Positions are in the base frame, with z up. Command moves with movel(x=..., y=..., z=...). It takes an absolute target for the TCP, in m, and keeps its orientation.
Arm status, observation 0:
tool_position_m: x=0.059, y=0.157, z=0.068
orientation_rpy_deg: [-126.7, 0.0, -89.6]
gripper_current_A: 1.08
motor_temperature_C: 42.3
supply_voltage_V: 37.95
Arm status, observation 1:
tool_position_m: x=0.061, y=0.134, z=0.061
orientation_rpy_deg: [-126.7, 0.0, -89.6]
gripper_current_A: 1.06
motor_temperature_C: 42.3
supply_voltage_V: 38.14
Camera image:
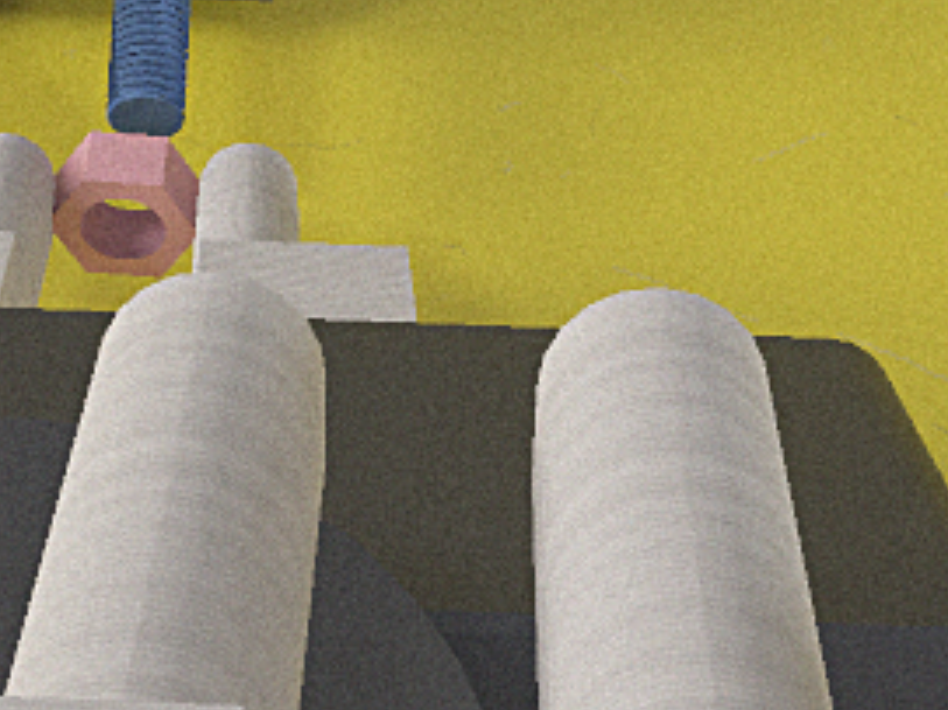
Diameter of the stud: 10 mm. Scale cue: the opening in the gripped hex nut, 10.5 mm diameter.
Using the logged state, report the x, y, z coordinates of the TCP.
x=0.061, y=0.134, z=0.061
